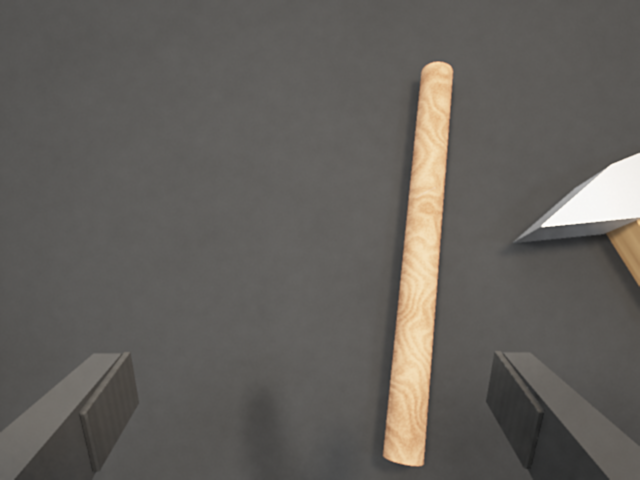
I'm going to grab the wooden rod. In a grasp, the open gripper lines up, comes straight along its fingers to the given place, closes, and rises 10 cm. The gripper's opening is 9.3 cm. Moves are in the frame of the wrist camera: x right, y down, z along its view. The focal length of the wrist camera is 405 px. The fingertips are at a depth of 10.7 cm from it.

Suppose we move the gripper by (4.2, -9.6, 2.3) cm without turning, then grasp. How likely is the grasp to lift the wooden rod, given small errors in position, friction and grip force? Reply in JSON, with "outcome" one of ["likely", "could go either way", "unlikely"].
{"outcome": "unlikely"}
